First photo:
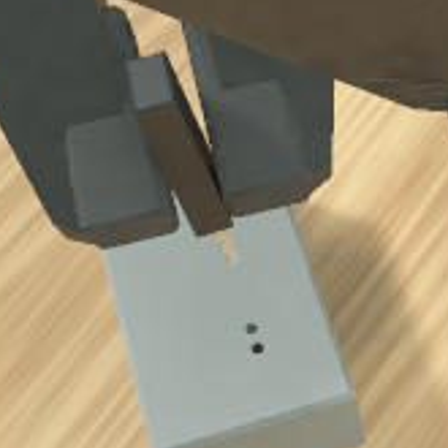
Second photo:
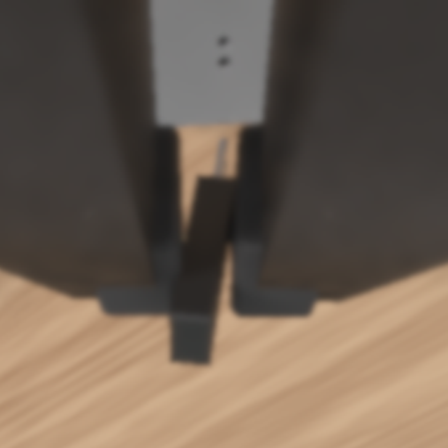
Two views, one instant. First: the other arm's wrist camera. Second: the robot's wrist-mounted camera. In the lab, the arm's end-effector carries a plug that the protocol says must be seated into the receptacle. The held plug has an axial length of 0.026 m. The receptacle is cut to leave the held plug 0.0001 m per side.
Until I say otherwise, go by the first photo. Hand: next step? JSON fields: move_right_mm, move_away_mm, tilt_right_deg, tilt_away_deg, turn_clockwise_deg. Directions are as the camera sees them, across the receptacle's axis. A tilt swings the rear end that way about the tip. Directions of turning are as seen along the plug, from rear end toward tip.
{"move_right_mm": 0.0, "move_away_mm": 0.0, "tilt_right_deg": 6, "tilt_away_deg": -2, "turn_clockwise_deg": -4}

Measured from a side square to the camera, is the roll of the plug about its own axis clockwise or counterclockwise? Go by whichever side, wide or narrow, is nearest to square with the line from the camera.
clockwise
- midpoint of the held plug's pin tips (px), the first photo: [230, 250]
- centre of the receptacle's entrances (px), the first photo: [254, 337]
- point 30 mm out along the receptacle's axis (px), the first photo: [207, 166]
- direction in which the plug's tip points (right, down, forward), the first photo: [0.15, 0.56, 0.81]
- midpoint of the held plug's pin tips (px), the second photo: [223, 152]
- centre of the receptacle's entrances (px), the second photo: [224, 52]
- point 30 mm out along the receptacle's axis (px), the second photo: [223, 248]
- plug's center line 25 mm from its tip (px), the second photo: [190, 336]
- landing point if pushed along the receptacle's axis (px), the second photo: [224, 52]
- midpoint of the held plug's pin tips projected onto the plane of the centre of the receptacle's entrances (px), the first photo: [254, 338]
